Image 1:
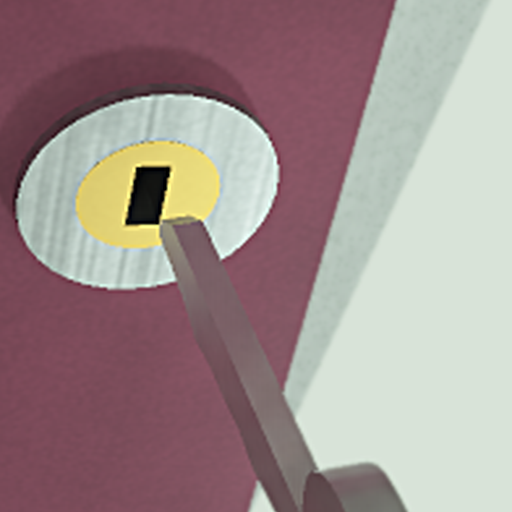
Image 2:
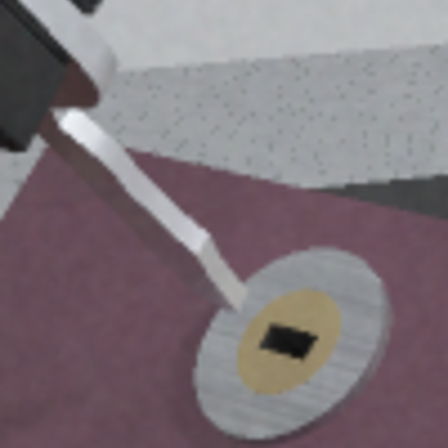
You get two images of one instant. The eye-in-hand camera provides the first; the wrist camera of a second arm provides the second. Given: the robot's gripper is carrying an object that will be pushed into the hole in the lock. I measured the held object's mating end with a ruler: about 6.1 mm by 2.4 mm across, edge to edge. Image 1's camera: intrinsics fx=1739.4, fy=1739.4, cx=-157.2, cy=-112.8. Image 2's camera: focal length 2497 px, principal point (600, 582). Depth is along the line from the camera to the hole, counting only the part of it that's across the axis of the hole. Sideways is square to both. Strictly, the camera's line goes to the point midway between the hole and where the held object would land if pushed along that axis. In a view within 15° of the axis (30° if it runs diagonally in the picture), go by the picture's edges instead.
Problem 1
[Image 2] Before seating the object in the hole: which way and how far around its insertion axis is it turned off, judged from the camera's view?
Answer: counterclockwise 7°
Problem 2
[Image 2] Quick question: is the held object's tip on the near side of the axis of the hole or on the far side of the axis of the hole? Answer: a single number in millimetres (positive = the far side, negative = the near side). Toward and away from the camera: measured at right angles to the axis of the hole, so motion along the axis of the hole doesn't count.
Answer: 3
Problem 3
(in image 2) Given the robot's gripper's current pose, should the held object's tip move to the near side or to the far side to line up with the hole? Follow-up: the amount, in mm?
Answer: Near side, 3 mm
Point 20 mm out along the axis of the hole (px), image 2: (172, 228)
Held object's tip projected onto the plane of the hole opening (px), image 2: (271, 334)
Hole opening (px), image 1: (147, 195)
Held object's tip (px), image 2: (236, 300)
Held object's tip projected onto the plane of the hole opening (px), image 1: (156, 172)
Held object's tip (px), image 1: (174, 226)
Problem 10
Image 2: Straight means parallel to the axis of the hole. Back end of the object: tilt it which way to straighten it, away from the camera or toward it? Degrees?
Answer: Toward the camera, 4°
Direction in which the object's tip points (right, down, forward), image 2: [0.46, 0.50, 0.73]
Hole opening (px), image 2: (288, 341)
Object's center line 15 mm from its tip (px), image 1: (237, 368)
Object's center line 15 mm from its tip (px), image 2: (146, 206)
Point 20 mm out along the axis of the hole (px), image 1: (211, 387)
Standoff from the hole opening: 6 mm
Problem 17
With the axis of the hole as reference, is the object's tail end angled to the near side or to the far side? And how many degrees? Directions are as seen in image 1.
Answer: Near side, 2°
